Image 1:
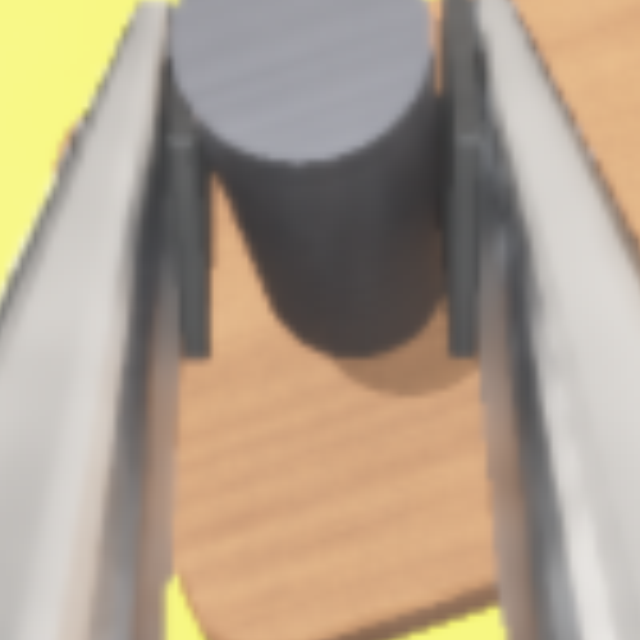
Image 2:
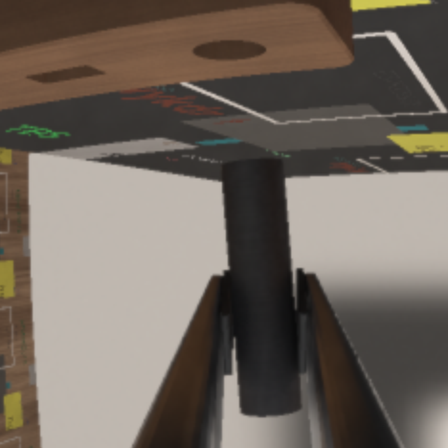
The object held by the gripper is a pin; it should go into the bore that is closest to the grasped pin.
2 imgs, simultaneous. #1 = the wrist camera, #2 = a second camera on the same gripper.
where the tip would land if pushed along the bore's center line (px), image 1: (352, 342)
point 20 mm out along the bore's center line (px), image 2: (231, 143)
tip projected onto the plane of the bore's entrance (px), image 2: (249, 45)
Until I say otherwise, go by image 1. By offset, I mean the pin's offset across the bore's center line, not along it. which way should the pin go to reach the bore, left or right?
right
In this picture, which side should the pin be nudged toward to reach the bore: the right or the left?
It should be nudged toward the right.
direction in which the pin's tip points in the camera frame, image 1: [0.09, 0.30, 0.95]
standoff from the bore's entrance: 24.6 mm
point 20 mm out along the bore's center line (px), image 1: (414, 231)
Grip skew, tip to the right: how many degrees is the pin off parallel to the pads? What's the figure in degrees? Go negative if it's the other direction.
3
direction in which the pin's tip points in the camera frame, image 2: [-0.08, -1.00, -0.05]
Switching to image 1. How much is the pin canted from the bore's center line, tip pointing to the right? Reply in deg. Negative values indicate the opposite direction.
3
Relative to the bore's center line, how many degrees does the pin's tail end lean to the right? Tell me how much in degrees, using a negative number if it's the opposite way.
-3
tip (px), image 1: (354, 266)
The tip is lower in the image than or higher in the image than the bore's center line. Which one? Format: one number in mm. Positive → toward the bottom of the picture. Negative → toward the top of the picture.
3.6
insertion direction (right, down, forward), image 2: [-0.02, -1.00, -0.07]
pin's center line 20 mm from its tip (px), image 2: (259, 262)
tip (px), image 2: (252, 163)
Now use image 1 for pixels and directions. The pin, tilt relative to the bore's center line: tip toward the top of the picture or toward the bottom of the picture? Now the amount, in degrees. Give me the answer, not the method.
1 degree up
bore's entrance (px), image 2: (229, 50)
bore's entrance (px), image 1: (407, 297)
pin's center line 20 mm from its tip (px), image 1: (336, 190)
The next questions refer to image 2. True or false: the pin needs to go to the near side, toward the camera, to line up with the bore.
False
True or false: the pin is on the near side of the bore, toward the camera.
True
